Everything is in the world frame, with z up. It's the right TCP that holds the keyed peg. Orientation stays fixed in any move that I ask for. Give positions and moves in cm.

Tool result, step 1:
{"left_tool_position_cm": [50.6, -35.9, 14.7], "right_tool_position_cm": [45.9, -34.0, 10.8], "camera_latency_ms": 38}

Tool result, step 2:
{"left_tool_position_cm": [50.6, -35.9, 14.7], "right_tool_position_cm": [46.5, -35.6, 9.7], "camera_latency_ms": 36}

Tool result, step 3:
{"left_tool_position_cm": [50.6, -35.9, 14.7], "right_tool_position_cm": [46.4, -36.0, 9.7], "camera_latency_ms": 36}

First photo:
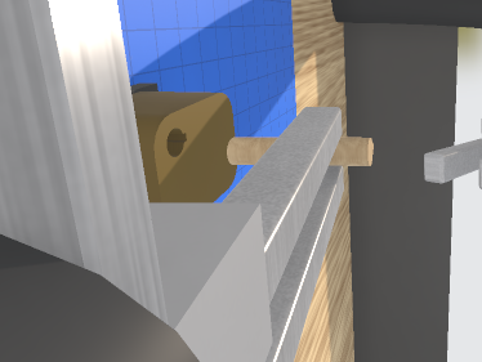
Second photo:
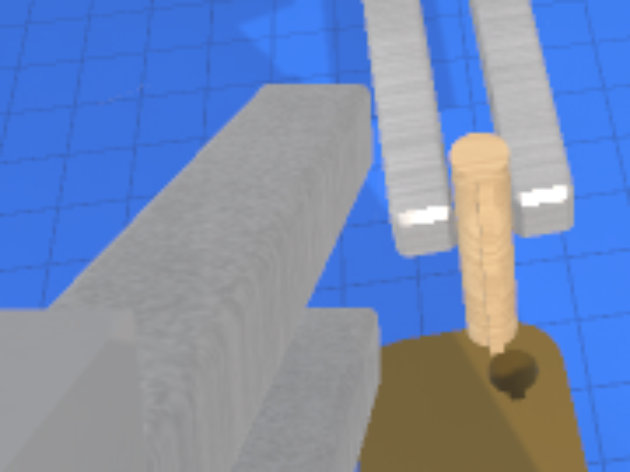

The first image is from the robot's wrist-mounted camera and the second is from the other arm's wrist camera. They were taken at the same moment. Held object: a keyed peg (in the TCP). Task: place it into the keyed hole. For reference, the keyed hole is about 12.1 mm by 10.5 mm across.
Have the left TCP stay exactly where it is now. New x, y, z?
[50.6, -35.9, 14.7]
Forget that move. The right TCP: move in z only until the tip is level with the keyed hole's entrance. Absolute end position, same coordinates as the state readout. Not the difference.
[46.4, -36.0, 7.6]
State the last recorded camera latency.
36 ms
